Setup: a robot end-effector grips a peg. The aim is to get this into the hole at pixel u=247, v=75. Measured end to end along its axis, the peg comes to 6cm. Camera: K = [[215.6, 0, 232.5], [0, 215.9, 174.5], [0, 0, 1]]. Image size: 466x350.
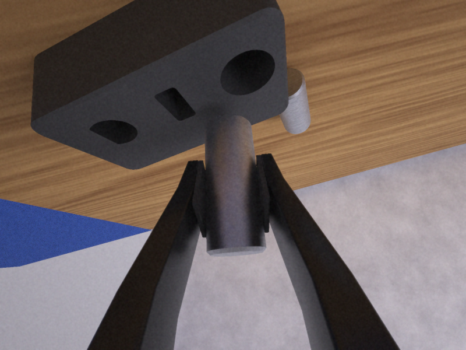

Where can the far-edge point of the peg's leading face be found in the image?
(232, 138)
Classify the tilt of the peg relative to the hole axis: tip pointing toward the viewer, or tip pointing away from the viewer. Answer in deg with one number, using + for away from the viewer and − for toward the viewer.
7.1
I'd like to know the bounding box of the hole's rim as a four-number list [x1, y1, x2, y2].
[220, 49, 275, 95]
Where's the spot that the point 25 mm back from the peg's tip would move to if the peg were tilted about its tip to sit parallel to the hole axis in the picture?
(241, 172)
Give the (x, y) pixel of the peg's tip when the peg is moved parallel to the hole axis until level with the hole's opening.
(223, 113)
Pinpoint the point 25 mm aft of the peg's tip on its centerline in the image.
(231, 172)
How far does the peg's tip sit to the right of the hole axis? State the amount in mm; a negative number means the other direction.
-16
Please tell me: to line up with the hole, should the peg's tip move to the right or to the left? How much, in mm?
right, 16 mm
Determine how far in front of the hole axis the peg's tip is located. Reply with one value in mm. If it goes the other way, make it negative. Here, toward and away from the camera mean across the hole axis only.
-20
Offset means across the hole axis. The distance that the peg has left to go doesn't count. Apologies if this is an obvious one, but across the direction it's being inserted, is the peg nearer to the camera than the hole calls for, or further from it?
further
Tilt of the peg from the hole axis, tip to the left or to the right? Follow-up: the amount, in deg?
right, 9.8°
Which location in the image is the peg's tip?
(228, 127)
